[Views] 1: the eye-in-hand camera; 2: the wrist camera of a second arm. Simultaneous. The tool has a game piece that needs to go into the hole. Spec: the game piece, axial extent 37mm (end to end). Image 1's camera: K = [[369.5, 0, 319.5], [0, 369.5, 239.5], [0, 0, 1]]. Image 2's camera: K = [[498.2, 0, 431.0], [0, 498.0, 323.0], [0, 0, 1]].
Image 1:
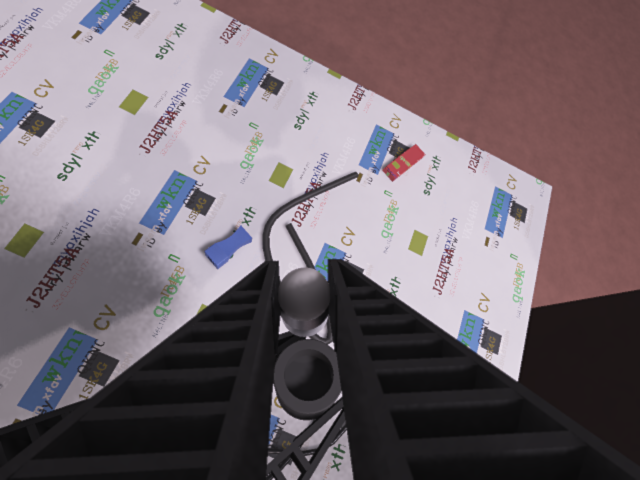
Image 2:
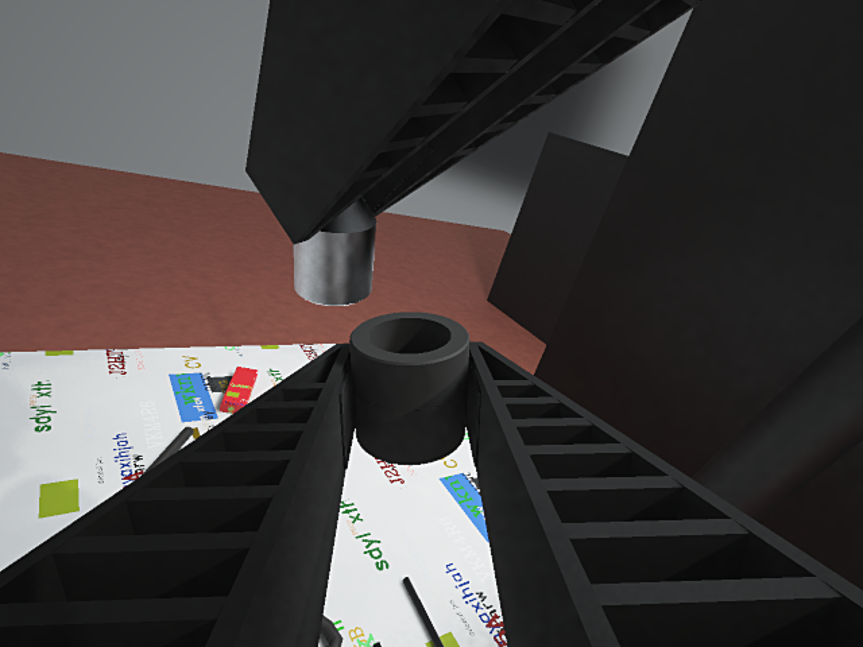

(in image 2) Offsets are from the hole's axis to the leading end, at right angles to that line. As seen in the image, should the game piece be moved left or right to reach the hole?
Right
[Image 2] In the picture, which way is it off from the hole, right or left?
left
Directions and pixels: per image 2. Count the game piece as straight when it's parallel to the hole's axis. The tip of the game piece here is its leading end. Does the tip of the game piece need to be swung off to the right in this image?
Yes.
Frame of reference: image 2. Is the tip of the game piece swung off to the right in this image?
No.
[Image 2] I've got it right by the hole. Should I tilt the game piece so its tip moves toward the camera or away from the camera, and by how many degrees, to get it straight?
Tip toward the camera, 8°
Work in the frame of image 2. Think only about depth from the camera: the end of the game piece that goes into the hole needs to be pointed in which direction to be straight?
Toward the camera
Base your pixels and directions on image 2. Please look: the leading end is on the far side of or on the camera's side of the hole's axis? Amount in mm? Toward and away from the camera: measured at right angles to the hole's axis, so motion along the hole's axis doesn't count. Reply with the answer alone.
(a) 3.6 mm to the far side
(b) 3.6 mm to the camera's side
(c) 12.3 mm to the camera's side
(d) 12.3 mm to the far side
d
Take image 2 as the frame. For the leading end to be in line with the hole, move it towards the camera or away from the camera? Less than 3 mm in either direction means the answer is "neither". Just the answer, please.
Towards
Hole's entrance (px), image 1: (308,374)
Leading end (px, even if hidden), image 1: (304,313)
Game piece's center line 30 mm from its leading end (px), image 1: (304,293)
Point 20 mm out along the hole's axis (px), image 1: (311,360)
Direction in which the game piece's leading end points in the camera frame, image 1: [-0.03, 0.37, 0.93]
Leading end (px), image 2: (333,288)
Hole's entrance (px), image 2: (409,334)
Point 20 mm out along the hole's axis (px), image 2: (408,240)
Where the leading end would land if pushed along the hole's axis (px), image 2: (335,314)
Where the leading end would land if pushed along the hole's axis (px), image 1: (304,318)
